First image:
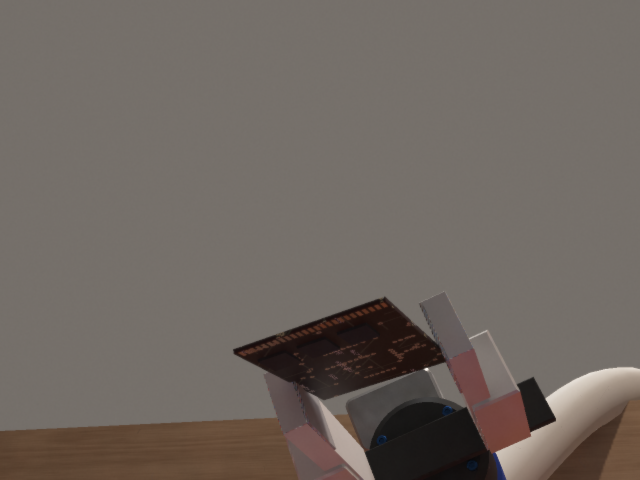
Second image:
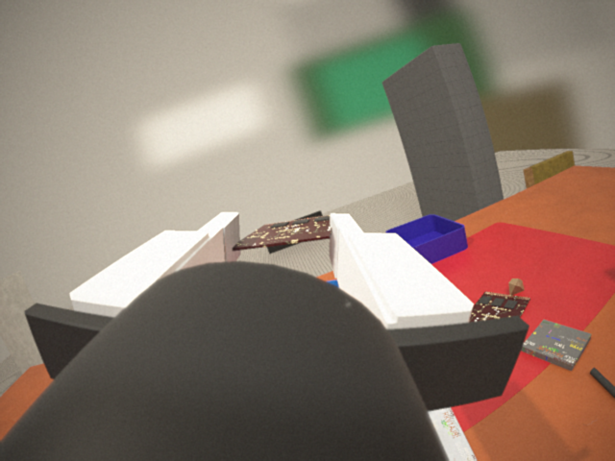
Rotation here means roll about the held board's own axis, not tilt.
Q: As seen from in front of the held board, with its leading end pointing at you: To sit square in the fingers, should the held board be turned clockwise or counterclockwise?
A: counterclockwise
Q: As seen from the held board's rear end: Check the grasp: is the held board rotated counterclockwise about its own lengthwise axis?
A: yes
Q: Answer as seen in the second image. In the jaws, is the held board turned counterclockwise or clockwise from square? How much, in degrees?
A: 10 degrees counterclockwise
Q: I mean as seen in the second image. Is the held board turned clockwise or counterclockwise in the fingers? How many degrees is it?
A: 10 degrees counterclockwise
